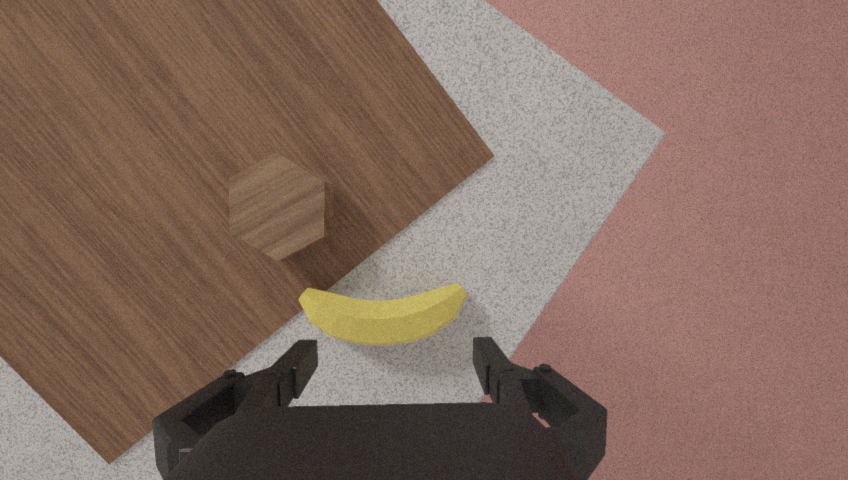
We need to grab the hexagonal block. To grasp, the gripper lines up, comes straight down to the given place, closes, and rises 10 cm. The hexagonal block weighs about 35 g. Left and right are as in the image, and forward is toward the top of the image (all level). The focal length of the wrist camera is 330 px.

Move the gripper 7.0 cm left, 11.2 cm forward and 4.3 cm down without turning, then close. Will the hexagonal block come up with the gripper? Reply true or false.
false

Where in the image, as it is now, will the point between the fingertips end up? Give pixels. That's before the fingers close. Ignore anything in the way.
[281, 143]

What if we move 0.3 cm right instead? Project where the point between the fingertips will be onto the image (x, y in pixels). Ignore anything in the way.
[400, 351]

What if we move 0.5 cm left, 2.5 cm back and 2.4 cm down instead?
[390, 373]

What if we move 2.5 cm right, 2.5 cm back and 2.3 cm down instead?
[441, 374]

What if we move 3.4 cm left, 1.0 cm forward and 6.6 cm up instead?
[273, 415]

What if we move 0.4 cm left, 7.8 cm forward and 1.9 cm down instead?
[388, 198]

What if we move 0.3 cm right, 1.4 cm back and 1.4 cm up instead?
[401, 392]

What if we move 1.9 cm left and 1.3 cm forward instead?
[358, 326]
